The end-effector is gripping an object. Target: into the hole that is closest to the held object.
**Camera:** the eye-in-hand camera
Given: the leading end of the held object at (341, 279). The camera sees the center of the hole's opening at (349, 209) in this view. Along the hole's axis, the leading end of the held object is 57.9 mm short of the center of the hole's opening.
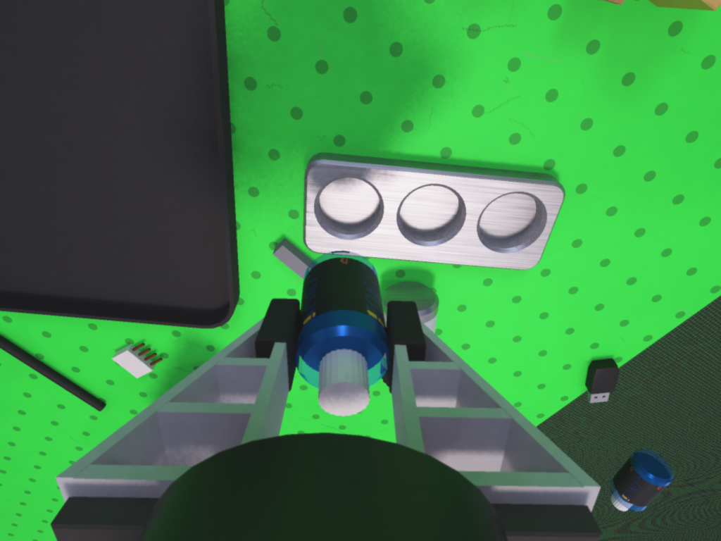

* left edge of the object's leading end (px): (309, 278)
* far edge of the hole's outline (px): (347, 236)
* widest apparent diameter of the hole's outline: 63 px
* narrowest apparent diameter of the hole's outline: 57 px
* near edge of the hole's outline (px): (351, 179)
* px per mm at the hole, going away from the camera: 1.9
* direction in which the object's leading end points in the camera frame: [-0.05, -0.56, 0.83]
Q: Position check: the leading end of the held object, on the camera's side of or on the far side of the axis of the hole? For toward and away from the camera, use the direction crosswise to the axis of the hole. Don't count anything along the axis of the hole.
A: far side
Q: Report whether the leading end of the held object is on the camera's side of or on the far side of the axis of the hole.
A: far side
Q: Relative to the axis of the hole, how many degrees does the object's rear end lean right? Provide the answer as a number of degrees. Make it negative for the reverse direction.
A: 3
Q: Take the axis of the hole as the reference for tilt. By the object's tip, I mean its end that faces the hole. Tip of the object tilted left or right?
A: Left
